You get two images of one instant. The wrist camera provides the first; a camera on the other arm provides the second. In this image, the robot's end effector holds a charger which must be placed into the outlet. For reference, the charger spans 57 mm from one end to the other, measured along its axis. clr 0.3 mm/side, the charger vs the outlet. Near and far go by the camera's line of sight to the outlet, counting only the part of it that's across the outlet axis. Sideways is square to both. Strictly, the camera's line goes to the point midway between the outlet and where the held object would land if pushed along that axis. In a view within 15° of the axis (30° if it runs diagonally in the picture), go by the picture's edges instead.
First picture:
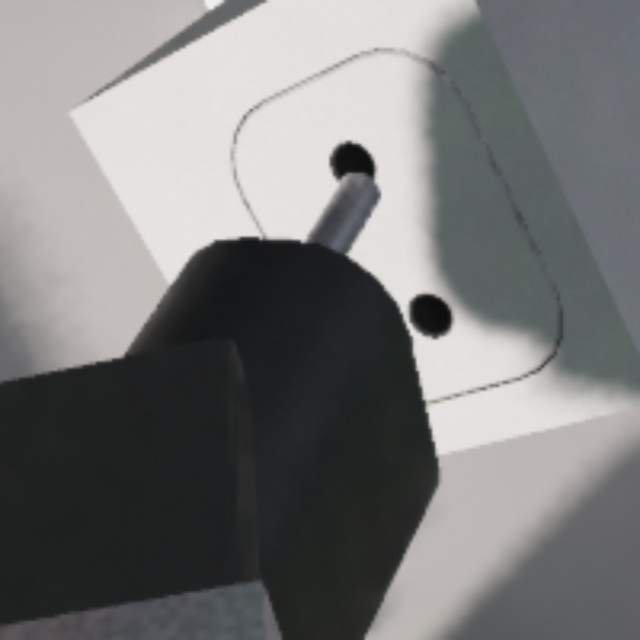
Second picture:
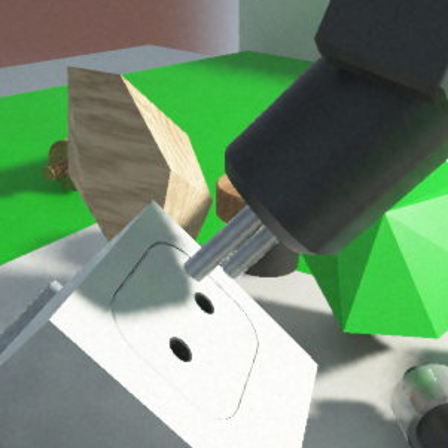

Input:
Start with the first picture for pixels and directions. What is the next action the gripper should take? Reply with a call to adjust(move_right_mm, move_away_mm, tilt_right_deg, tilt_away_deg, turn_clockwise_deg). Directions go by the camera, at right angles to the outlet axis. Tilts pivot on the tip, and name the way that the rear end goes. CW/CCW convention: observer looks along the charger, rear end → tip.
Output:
adjust(-0.8, 6.1, -10, -4, -23)
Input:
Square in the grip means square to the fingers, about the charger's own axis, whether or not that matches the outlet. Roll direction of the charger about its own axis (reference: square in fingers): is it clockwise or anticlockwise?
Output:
Anticlockwise
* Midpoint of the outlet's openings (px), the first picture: (392, 242)
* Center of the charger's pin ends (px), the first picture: (380, 265)
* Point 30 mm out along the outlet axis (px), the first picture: (258, 380)
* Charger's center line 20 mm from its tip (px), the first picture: (307, 393)
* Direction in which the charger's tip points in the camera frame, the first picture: [0.42, -0.75, 0.51]
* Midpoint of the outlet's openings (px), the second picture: (193, 325)
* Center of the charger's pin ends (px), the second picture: (210, 273)
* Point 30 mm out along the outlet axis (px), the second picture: (303, 235)
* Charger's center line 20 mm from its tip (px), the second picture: (288, 202)
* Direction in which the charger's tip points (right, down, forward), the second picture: [-0.74, 0.62, 0.27]
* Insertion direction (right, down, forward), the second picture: [-0.72, 0.53, 0.44]
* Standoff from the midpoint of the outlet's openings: 12 mm
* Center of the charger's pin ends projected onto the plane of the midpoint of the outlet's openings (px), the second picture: (169, 307)
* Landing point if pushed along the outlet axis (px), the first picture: (429, 215)
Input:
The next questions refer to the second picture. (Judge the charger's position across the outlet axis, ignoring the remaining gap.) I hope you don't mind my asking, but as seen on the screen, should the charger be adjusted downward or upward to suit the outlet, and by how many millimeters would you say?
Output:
Downward, 6 mm
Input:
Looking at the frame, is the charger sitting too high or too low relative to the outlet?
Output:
Too high
